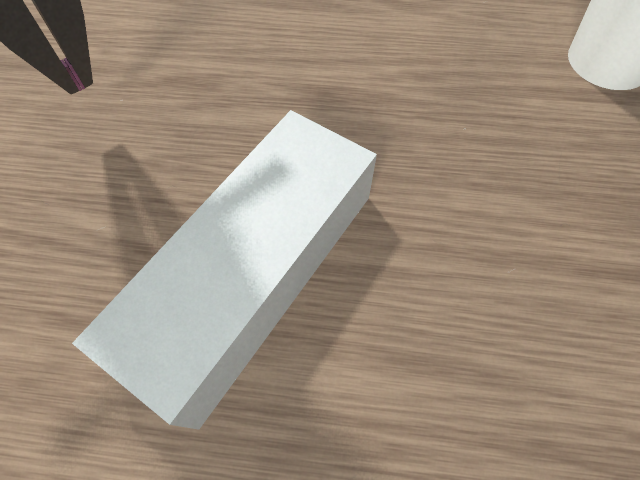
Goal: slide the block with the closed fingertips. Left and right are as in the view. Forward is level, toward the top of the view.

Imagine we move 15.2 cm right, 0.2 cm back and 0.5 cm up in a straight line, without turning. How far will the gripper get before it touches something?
All the way
